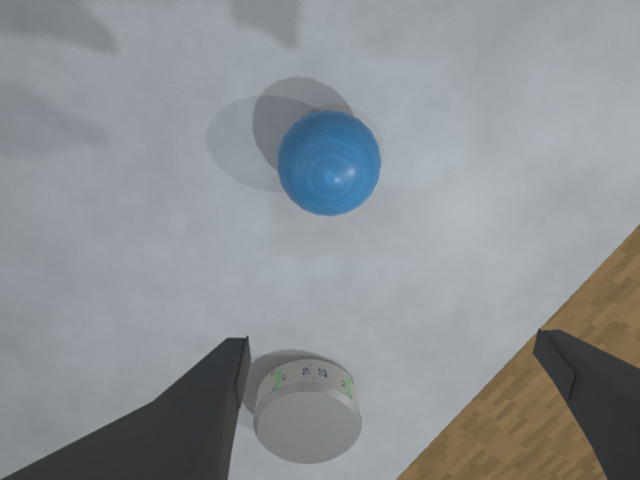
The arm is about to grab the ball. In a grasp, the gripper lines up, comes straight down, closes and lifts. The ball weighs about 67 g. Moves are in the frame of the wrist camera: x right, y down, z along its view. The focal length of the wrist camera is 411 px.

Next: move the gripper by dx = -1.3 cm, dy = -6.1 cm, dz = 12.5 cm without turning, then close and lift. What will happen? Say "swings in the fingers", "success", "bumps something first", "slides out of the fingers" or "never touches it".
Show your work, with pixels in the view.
Open fingertips: (265, 185) and (400, 182)
Their height above the table: 3.5 cm
Way in: clear.
The fingers overlap it by 2.4 cm from their tips.
Width at the pads: 5.6 cm
Once gripped, the pads press on it about 15° from head-on.
Weight: about 67 g
Center of mass: (328, 164), 1.1 cm horizontally from the middle of where it's gripped
The pads can hold that.
Answer: success

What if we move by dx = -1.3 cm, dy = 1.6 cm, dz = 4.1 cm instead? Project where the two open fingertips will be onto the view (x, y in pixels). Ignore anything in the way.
(234, 363) and (443, 358)

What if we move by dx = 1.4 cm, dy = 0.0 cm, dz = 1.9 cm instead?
(304, 331) and (548, 326)

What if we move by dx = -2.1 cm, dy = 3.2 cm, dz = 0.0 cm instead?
(174, 464) and (458, 458)

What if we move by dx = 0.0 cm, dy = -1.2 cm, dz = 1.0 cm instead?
(255, 300) and (517, 293)

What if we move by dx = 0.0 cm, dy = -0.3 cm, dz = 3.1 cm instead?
(264, 315) and (489, 309)

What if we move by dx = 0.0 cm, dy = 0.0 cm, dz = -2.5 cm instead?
(229, 379) and (597, 370)

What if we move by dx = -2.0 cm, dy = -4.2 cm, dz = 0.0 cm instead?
(175, 193) and (460, 186)
